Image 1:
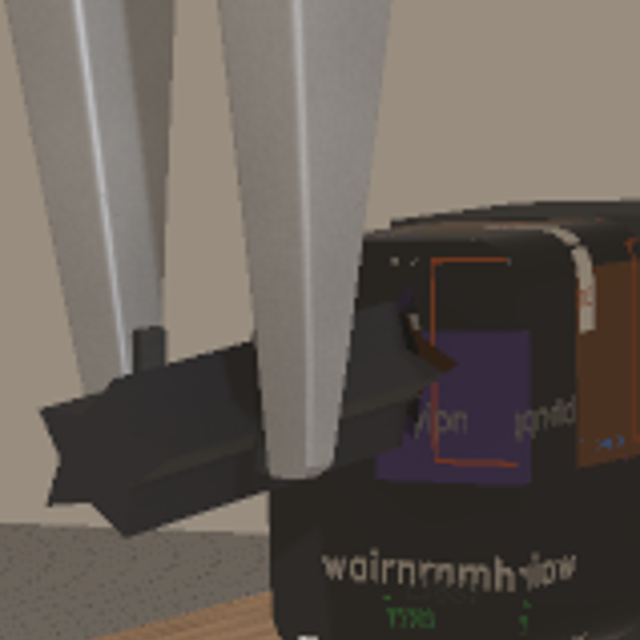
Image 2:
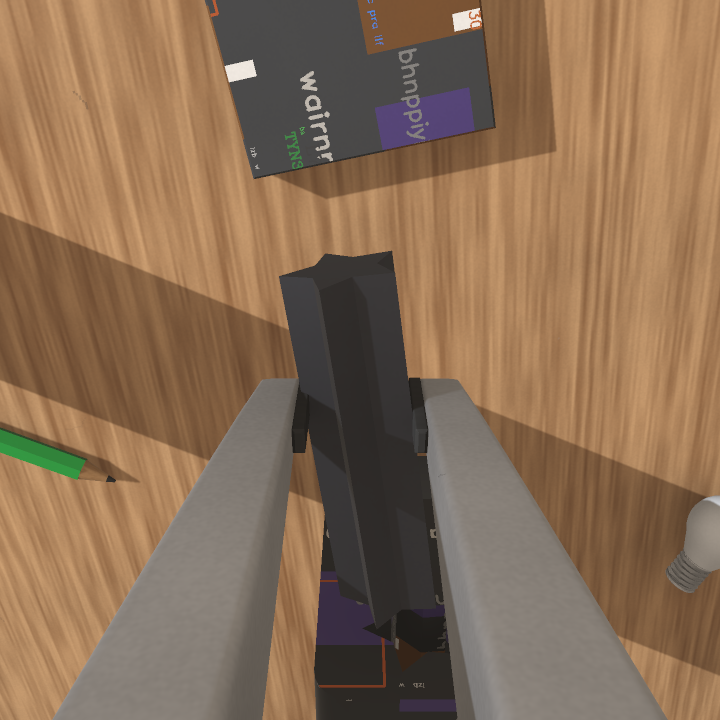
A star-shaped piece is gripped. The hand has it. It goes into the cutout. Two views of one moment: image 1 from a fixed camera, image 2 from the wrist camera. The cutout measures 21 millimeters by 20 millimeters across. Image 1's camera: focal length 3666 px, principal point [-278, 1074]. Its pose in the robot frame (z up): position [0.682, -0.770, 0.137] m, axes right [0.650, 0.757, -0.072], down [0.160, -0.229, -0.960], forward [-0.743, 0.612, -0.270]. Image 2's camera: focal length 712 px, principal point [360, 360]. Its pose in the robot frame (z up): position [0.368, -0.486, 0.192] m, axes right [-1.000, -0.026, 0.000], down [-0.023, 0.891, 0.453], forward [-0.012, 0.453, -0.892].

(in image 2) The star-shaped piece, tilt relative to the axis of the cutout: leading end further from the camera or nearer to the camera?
Nearer
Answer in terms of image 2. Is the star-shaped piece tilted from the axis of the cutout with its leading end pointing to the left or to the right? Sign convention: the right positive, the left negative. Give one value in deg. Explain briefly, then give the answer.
Leading end at [391, 590]
50 mm back along its center line: [356, 361]
If it were straight, that would be at [397, 364]
The difference has a component of 41.9 px to the left
At about 6.01 px/mm, that's 41.9 / 6.01 = 7.0 mm
Its rear end leans asin(7.0 / 50) = 8° that way, so its leading end points to the right
=> 8
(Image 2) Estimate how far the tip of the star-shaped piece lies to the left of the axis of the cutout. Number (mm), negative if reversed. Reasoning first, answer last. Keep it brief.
Leading end at [391, 590], cutout at [416, 628]
Gap along the axis ≈ 9.9 mm
Pushed straight in, it lands at [390, 627]
Its miss has a component of 25.9 px to the left
Scale that way ≈ 4.95 px/mm
Offset = 25.9 / 4.95 = 5.2 mm
=> 5.2
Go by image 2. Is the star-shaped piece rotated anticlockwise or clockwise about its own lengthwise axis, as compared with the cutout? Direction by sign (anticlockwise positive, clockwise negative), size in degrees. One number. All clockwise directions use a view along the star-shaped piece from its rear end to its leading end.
0
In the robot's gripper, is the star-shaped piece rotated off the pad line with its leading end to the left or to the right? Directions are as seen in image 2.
Right
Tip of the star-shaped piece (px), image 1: [377, 373]
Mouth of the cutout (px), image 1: [392, 362]
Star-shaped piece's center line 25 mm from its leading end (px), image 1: [279, 403]
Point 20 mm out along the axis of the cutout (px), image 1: [299, 379]
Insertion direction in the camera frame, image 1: [0.74, -0.23, 0.63]
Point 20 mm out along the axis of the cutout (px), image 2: [420, 552]
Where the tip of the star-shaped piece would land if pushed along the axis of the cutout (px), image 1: [423, 365]
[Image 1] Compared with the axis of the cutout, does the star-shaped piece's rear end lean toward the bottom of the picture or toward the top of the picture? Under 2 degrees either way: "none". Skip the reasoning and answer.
Down
